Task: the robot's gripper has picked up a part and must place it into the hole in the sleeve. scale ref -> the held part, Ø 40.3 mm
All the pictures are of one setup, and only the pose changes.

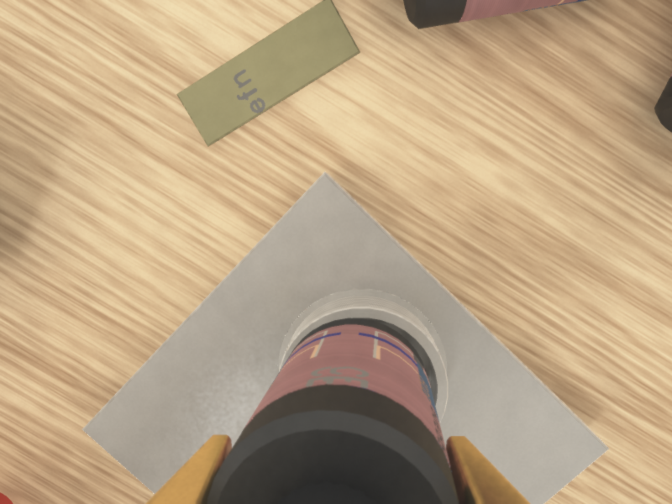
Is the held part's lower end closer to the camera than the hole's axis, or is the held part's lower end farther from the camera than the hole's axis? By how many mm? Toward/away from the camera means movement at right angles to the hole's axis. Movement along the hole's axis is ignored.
Closer, 1.4 mm

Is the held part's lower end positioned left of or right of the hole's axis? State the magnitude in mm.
Left, 1.8 mm
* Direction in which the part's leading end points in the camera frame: [0.10, -0.10, 0.99]
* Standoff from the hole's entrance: 1.3 mm

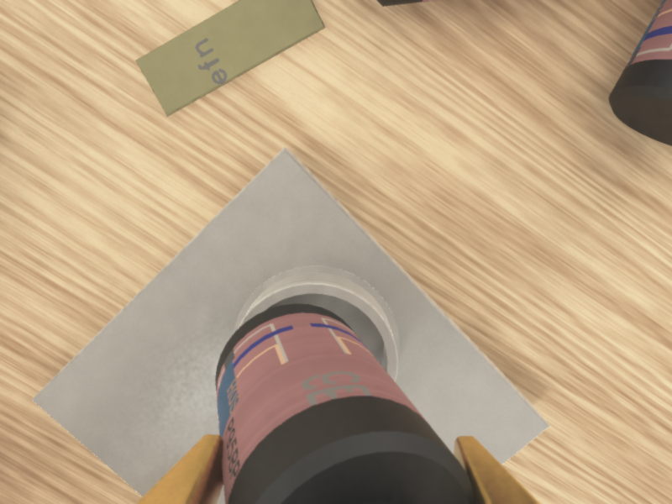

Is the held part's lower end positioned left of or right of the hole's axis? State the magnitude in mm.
Left, 6.0 mm
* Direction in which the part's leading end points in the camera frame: [-0.28, -0.23, 0.93]
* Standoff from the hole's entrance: 5.4 mm
